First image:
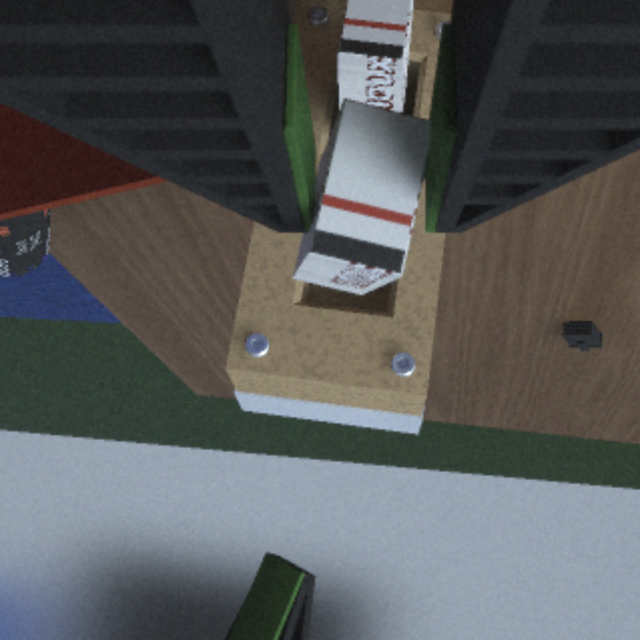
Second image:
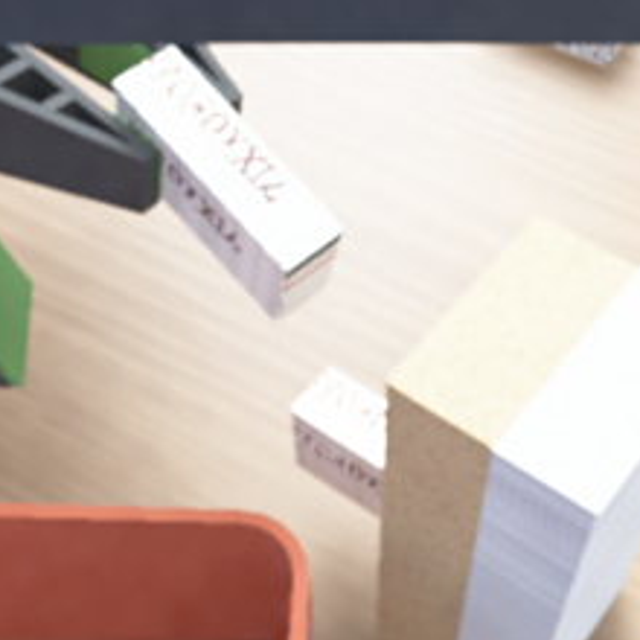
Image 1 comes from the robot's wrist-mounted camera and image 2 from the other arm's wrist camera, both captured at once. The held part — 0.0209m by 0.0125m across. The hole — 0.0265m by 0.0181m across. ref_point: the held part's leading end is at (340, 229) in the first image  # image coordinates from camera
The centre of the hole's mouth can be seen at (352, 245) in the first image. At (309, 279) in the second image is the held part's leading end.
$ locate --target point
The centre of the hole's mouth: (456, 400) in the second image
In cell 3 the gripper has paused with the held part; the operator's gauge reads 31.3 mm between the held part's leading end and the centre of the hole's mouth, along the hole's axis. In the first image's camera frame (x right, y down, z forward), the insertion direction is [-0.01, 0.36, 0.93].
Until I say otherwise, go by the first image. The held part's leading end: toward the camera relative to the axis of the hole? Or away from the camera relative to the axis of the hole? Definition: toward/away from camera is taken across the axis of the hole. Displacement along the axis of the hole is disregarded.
Toward

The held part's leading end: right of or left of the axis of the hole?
Left

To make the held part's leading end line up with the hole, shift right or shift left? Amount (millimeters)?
Right, 2.3 mm

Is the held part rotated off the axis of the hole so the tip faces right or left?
Left

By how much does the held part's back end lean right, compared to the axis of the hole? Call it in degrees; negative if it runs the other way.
6

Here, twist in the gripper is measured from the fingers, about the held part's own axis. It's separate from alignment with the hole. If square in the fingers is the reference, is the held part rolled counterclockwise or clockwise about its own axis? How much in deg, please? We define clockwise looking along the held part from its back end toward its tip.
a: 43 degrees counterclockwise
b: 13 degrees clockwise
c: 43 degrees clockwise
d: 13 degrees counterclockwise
b

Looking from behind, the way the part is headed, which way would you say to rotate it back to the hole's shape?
Counterclockwise.

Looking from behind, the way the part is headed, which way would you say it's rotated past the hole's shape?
Clockwise.

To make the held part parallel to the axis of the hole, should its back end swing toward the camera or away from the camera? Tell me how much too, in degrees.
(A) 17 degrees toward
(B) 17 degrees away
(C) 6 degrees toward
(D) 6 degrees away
B

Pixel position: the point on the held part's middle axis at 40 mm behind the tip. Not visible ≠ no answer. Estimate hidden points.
(368, 192)

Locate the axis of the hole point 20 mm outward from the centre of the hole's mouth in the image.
(352, 205)

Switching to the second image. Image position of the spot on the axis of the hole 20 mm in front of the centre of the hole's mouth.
(363, 344)

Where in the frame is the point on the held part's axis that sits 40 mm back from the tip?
(159, 117)

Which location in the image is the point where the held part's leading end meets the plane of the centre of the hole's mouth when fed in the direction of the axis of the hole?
(458, 368)

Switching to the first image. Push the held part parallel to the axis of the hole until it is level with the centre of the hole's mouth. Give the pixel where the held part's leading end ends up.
(342, 290)

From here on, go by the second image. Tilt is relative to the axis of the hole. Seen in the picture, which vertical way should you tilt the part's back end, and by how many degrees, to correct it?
Down, 16°

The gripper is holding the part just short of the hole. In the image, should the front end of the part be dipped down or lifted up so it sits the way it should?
up
